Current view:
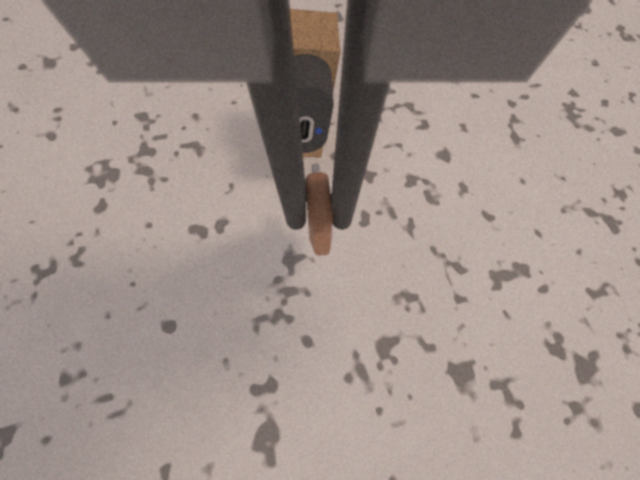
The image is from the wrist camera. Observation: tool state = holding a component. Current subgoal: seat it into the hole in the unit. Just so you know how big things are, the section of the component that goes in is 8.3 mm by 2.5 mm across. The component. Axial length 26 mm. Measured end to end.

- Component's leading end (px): (315, 173)
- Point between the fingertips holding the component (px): (318, 207)
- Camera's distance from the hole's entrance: 12.2 cm
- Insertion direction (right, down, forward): [-0.05, -0.90, 0.44]
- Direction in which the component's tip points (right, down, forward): [-0.07, -0.79, 0.61]
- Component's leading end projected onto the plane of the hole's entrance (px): (313, 130)
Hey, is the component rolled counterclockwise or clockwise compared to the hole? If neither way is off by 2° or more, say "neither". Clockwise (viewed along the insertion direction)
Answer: Counterclockwise
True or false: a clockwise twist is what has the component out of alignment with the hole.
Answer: False
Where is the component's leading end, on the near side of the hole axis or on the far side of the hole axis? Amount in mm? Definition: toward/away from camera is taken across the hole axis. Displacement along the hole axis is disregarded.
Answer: 0.6 mm to the far side
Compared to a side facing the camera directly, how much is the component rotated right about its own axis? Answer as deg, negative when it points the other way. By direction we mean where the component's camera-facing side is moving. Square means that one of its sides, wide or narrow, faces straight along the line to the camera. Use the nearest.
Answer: 2
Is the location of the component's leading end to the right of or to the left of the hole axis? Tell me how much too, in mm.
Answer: 2.8 mm right
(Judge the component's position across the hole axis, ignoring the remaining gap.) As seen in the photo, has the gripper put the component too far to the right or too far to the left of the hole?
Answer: It has put it too far to the right.
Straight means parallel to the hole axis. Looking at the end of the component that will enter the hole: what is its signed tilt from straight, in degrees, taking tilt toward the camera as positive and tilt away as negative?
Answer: -12°
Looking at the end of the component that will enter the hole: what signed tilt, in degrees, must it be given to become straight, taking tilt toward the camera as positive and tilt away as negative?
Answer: 12°
